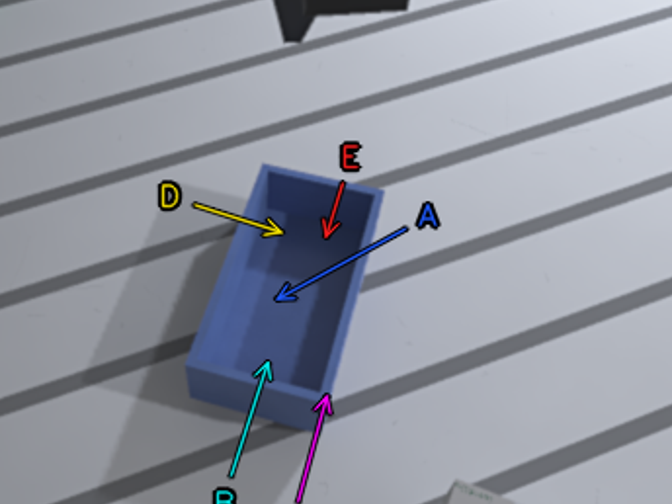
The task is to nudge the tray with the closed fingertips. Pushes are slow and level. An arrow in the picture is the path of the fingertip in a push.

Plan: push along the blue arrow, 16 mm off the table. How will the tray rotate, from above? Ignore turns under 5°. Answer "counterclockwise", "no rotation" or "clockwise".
counterclockwise
